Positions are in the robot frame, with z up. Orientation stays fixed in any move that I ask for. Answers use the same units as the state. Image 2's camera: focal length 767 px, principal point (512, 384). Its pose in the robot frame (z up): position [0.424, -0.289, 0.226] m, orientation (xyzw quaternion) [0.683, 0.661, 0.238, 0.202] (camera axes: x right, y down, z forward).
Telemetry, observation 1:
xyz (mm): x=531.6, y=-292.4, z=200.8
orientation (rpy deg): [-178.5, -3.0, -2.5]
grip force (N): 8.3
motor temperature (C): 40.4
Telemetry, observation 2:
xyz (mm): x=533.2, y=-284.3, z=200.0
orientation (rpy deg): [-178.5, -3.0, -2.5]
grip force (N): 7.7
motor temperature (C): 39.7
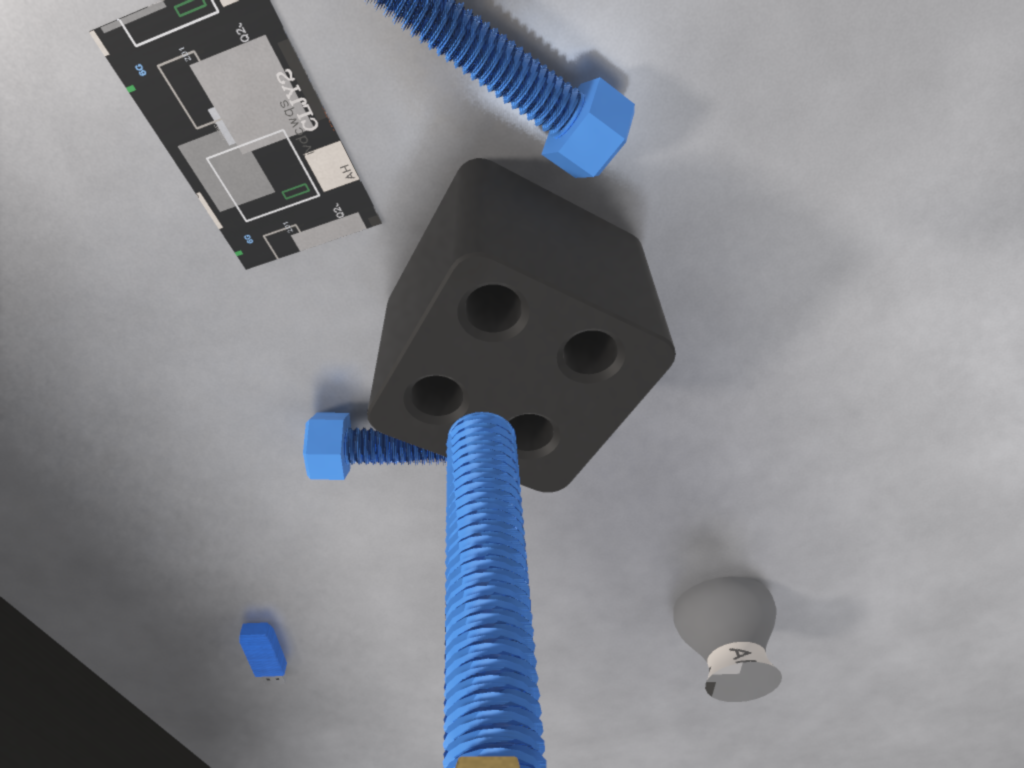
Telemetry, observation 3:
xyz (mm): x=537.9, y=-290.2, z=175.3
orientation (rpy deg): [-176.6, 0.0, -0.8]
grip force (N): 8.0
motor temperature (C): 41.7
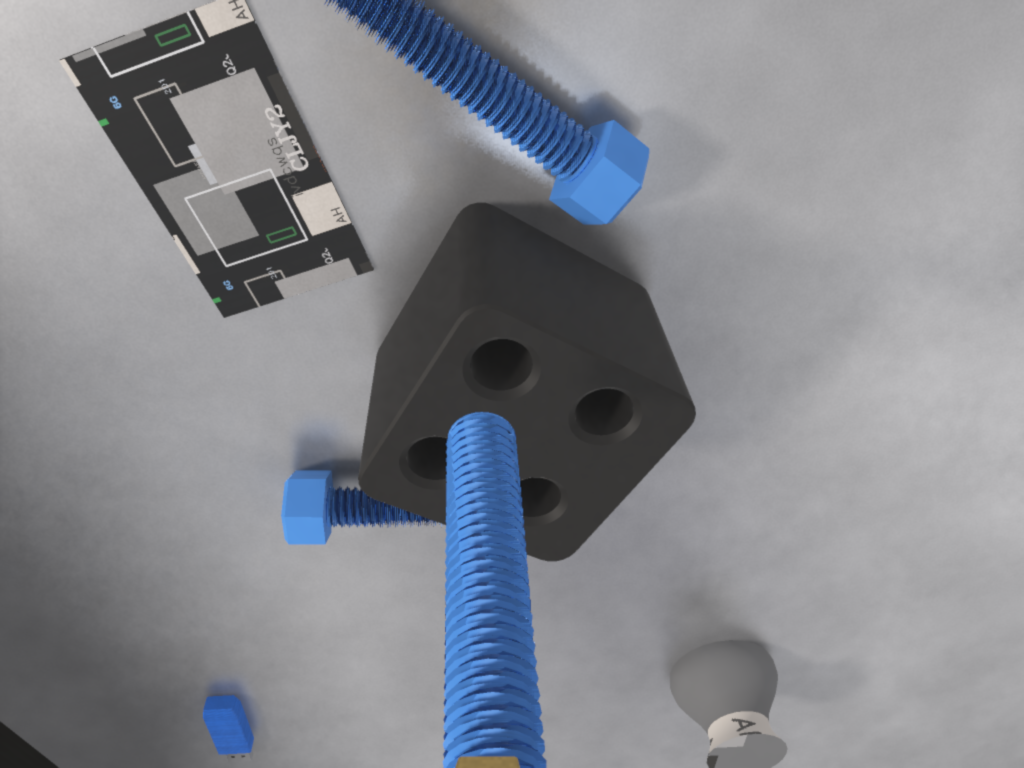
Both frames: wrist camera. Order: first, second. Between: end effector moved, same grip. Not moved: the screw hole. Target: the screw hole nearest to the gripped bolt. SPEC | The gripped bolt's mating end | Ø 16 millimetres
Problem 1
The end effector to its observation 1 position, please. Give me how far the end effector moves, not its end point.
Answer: x=-6.3, y=-2.2, z=25.5
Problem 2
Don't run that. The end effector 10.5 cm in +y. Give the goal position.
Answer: x=537.9, y=-185.2, z=175.3
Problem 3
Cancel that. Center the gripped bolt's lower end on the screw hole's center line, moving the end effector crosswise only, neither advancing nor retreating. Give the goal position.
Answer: x=538.0, y=-284.2, z=175.3
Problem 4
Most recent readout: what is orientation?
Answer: [-176.6, 0.0, -0.8]
